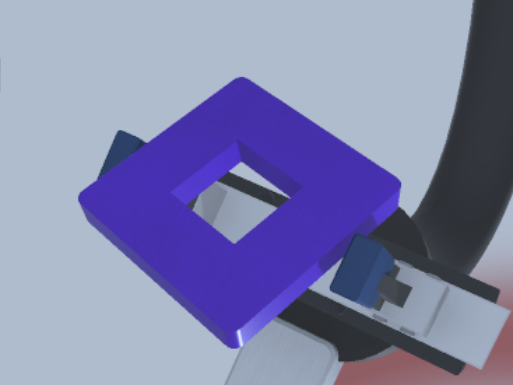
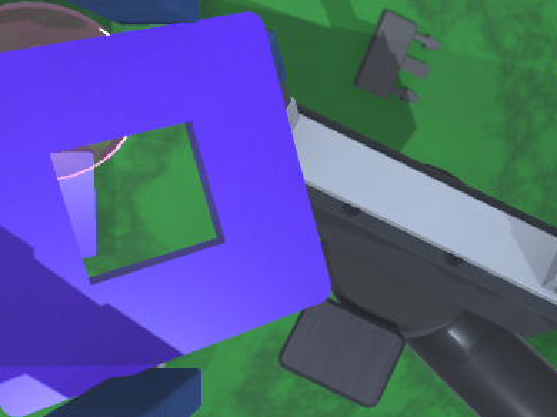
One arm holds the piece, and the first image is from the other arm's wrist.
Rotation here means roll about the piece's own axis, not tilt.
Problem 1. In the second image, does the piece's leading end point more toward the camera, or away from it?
Away

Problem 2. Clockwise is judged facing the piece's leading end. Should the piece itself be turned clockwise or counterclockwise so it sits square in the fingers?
Counterclockwise

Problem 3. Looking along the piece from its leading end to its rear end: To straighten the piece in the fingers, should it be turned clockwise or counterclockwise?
Counterclockwise

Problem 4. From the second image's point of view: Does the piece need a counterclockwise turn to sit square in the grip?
No

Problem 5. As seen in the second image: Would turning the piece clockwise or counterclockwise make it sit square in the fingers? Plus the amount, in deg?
Clockwise, 15.0 degrees
